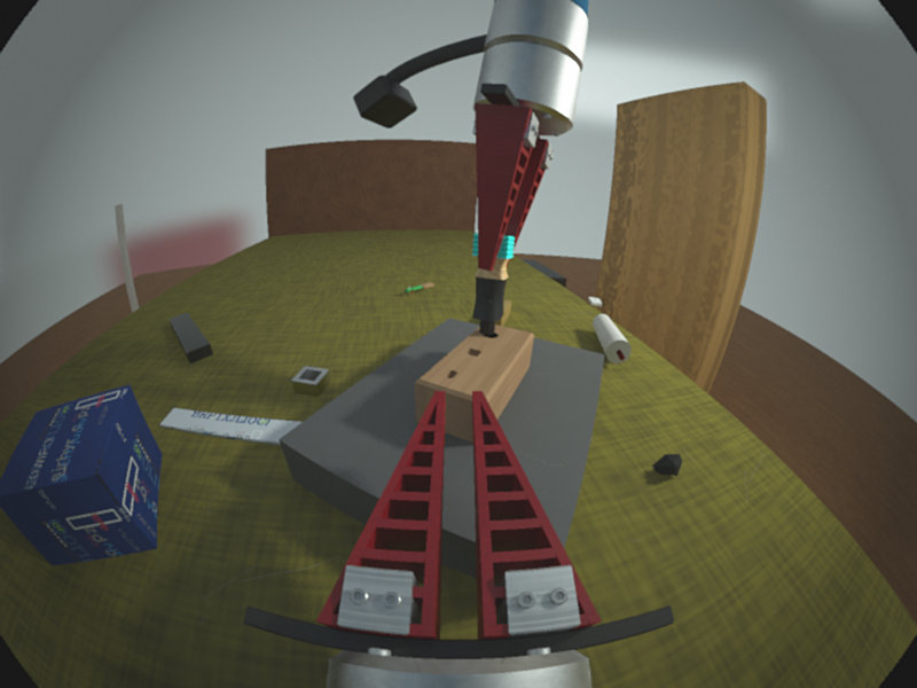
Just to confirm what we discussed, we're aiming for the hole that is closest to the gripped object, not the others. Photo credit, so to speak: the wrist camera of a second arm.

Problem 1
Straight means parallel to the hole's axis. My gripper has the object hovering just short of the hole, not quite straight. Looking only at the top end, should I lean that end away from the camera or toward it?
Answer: Toward the camera.

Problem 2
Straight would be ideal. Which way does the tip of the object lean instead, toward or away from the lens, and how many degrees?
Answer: Toward the lens, 7°

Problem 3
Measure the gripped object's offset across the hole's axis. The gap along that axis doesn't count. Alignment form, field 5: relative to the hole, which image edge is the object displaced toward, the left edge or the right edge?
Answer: Left edge

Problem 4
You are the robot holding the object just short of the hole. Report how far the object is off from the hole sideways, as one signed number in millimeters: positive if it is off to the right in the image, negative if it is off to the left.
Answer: -2.7 mm
